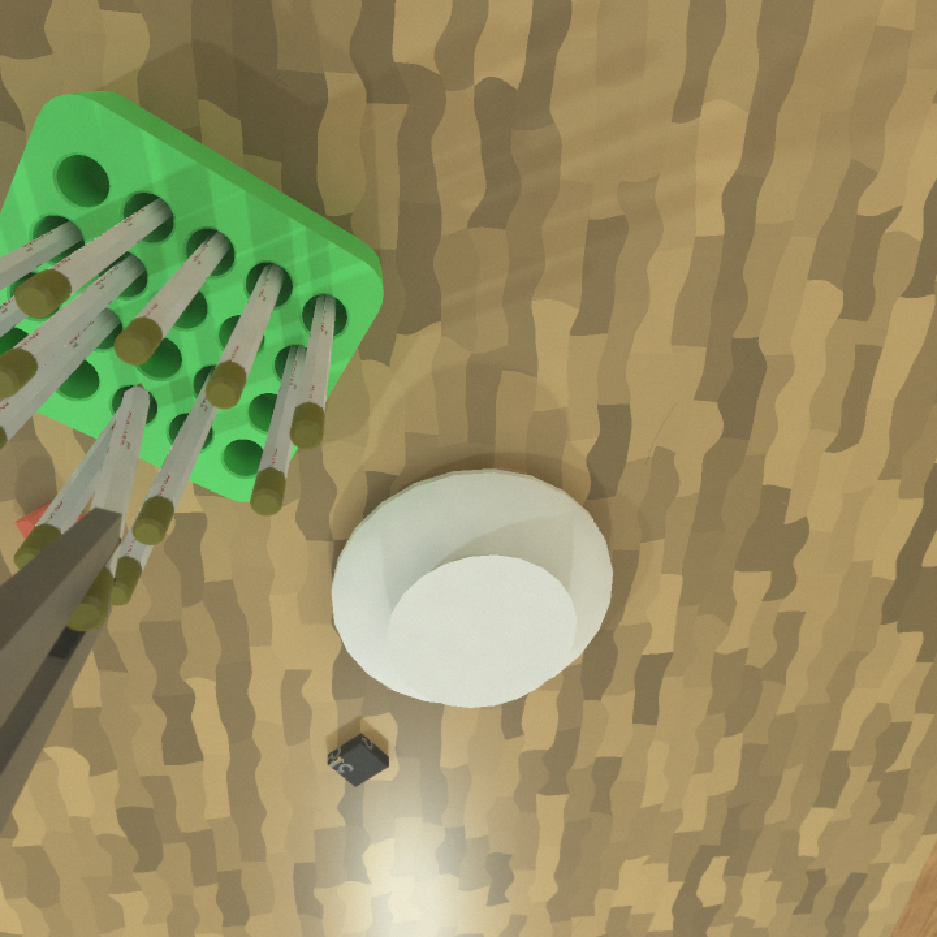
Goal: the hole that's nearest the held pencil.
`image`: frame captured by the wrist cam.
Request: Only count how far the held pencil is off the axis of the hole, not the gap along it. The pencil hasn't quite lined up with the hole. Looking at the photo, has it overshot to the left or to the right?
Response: It has overshot to the left.
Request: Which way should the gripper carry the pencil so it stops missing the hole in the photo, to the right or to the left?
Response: It should carry it to the right.
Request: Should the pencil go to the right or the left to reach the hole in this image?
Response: The right
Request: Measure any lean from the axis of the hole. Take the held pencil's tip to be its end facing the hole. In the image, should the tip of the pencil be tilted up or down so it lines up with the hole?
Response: up
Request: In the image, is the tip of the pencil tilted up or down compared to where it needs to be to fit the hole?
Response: down
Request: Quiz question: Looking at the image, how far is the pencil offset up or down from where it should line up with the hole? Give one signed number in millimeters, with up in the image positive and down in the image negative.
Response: -1 mm
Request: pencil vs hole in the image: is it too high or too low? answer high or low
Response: low
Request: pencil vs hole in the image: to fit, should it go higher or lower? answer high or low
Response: high
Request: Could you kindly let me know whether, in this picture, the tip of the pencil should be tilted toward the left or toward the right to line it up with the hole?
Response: The tip should be tilted toward the right.
